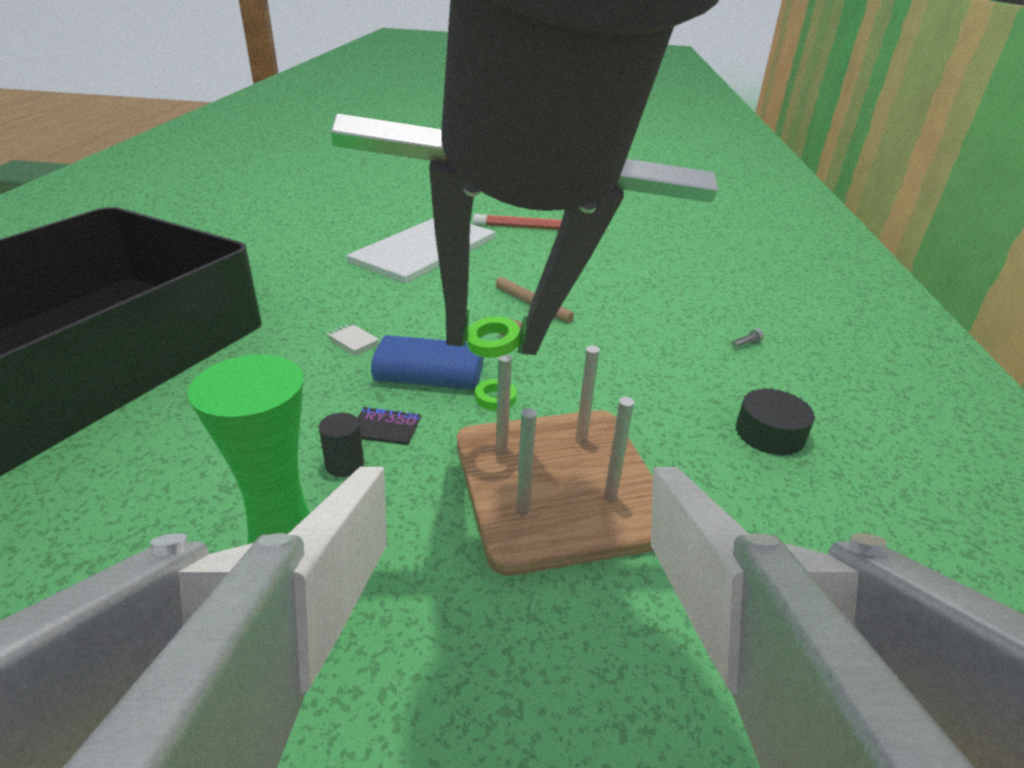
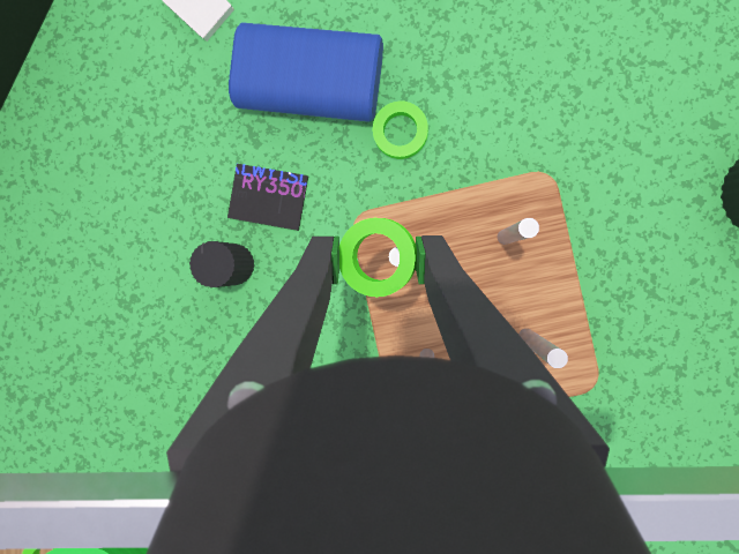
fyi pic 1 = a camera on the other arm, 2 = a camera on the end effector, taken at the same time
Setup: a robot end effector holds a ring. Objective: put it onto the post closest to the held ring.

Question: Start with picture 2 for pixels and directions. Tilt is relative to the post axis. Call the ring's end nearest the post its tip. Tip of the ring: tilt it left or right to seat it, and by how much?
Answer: Left by 7°
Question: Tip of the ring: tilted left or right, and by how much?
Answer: Right by 7°
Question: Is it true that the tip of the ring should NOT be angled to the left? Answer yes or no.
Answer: no
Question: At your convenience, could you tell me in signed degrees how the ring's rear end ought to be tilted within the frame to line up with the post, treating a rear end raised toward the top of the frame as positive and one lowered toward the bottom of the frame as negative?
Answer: +4°
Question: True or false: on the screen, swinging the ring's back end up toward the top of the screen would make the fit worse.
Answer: False
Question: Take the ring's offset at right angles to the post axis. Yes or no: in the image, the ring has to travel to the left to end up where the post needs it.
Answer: No
